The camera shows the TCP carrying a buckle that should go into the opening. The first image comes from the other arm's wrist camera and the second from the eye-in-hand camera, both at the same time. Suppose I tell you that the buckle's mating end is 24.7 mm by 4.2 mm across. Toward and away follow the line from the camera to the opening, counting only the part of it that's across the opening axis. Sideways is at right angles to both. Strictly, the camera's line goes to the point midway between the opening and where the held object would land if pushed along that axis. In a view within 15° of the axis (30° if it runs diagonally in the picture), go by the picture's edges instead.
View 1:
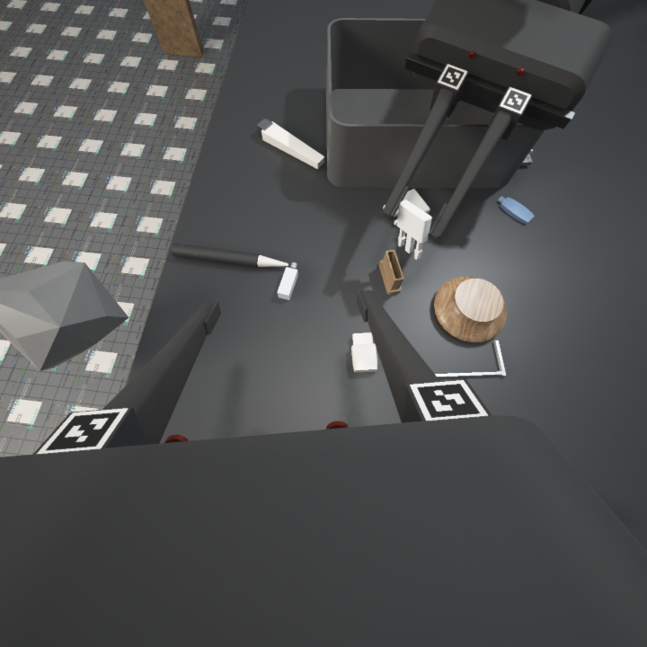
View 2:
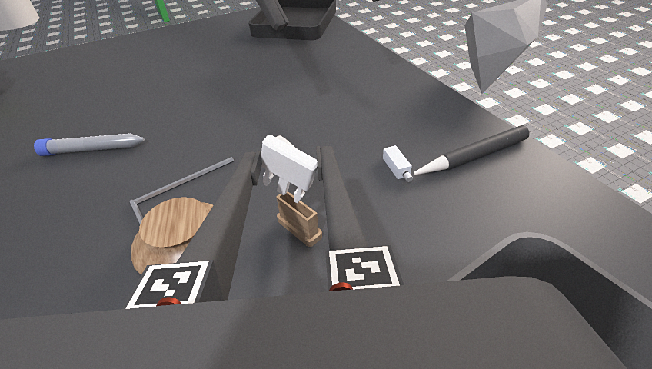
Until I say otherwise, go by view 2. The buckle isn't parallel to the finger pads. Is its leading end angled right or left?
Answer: Left
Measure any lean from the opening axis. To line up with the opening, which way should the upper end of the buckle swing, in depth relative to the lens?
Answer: Away from the lens
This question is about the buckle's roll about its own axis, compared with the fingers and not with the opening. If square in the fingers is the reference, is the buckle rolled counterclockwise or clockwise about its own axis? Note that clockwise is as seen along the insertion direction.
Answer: Clockwise
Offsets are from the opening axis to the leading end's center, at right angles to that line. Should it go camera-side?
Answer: No.
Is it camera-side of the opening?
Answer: Yes.
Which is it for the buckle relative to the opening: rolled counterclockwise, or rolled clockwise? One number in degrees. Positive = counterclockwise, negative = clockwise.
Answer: 19
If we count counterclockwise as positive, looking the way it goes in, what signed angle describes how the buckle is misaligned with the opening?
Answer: 19°
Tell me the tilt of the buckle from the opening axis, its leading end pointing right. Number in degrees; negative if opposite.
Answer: -12
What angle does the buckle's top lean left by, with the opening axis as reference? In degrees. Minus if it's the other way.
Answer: -12
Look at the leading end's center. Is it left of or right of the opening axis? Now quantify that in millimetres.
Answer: Left, 6.6 mm
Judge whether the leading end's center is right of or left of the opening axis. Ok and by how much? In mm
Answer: Left, 6.6 mm
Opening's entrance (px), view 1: [394, 264]
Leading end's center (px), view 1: [409, 251]
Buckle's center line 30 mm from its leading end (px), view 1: [413, 217]
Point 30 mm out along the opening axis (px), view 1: [403, 243]
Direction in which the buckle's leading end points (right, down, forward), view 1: [0.08, 0.63, 0.77]
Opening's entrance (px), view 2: [296, 204]
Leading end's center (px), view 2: [282, 191]
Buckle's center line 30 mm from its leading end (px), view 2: [289, 159]
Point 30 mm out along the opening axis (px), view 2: [290, 167]
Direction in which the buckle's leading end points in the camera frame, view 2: [-0.21, 0.54, 0.82]
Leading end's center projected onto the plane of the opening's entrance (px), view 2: [286, 212]
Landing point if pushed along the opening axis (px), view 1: [403, 263]
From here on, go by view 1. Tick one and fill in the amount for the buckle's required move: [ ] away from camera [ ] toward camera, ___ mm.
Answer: Toward camera, 4.6 mm
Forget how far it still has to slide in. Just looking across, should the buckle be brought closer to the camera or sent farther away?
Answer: closer
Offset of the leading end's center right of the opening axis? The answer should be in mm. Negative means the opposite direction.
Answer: 6.5
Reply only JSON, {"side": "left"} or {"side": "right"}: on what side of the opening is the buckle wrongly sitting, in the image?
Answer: {"side": "right"}
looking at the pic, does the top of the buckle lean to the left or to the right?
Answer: left
